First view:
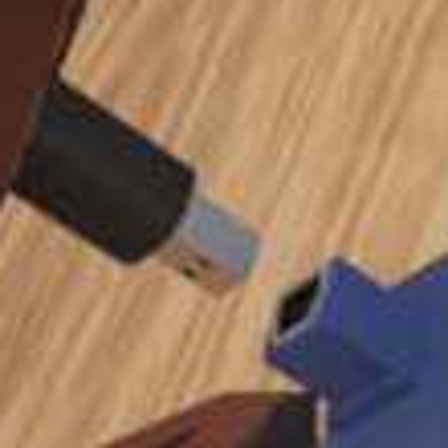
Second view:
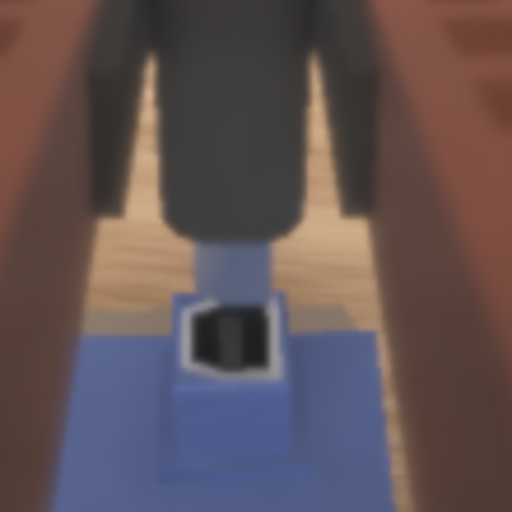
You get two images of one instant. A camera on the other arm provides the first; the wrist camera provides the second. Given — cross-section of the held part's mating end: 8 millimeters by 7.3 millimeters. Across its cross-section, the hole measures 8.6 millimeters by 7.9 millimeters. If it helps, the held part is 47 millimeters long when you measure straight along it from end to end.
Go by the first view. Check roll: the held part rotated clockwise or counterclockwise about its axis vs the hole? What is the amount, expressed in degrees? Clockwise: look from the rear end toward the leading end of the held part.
clockwise, 1°
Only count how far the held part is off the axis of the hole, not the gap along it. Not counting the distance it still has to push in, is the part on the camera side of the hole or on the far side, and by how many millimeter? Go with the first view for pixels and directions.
On the far side, 0.8 mm.
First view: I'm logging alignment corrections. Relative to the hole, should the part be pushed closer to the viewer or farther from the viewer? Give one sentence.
It should be pushed closer to the viewer.
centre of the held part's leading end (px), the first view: (238, 269)
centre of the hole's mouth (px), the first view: (298, 306)
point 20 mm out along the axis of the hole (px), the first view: (175, 225)
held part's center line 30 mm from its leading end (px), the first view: (40, 138)
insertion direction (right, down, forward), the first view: [0.69, 0.52, 0.51]
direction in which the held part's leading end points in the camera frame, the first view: [0.70, 0.52, 0.49]
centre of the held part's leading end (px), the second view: (232, 275)
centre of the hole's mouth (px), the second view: (230, 337)
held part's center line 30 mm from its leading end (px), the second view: (232, 49)
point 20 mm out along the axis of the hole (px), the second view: (227, 211)
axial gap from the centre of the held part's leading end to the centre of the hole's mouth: 0.94 cm
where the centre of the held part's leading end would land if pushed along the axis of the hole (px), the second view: (234, 330)
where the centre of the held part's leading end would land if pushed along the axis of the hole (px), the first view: (294, 307)
